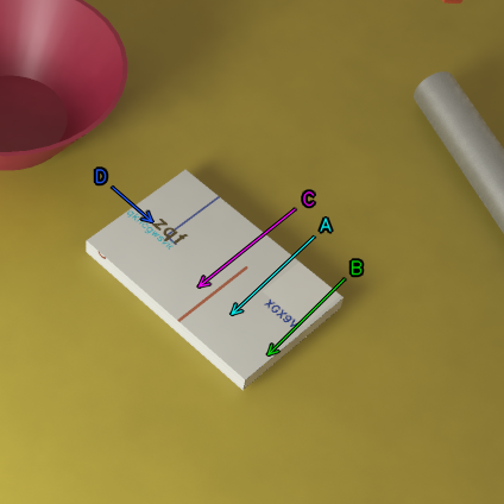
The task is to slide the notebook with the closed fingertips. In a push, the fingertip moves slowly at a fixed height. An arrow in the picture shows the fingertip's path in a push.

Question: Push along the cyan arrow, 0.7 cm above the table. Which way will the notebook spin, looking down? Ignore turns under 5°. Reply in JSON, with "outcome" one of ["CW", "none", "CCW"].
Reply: {"outcome": "CW"}
